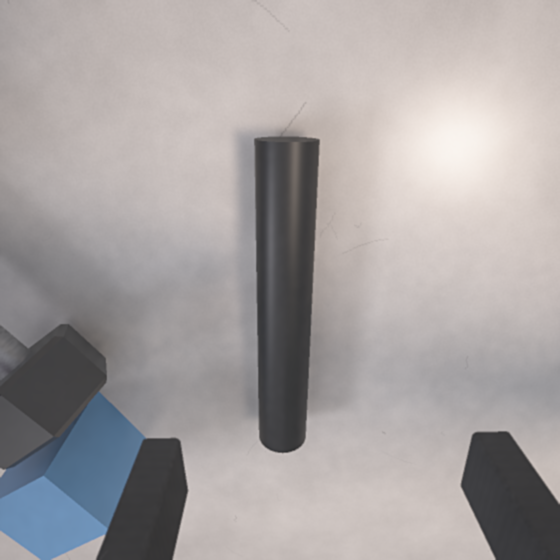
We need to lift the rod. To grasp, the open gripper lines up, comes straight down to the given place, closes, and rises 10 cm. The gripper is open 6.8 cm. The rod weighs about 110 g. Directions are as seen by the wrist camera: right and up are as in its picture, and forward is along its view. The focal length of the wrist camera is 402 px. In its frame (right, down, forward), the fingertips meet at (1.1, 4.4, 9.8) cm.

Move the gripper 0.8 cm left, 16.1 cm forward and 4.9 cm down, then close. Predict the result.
It's held firmly, and lifts cleanly.

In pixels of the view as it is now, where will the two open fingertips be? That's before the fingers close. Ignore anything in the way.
(232, 426) and (338, 424)

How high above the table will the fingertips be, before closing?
0.9 cm
